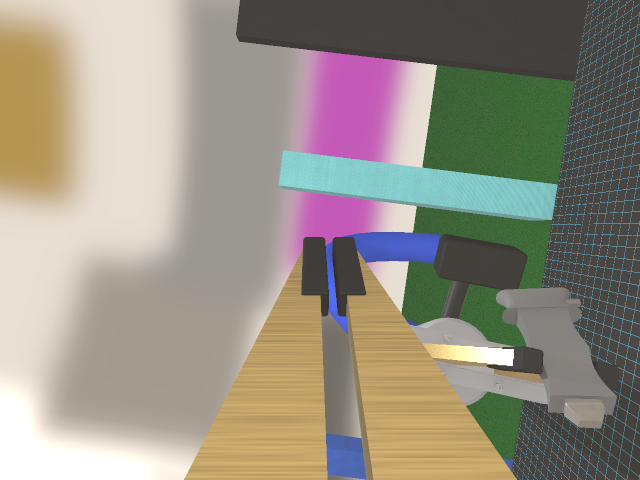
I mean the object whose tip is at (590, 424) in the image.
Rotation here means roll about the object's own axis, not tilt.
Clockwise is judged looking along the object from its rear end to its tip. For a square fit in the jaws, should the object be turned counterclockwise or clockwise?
counterclockwise
